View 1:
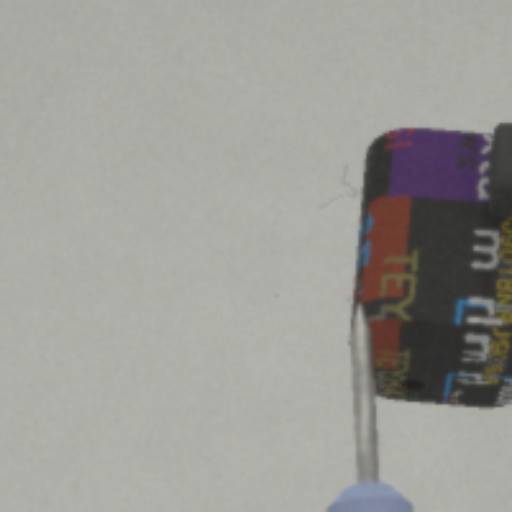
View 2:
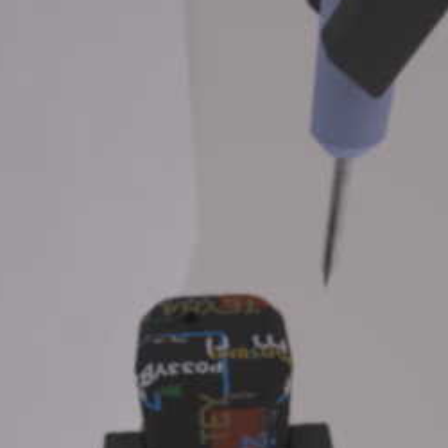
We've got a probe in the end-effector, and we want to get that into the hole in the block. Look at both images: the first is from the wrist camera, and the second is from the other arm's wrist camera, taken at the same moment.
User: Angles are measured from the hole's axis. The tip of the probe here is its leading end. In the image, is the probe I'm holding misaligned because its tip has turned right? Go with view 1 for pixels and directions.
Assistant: No

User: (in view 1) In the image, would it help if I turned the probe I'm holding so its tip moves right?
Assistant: Yes

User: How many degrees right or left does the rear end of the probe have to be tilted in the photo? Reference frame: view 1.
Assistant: 8° left.

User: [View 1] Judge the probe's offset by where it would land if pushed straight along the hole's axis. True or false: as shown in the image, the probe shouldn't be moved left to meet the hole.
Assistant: True

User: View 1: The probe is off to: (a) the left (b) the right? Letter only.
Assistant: a

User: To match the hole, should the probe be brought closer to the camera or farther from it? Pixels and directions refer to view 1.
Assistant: Farther

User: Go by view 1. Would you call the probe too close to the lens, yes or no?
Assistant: Yes
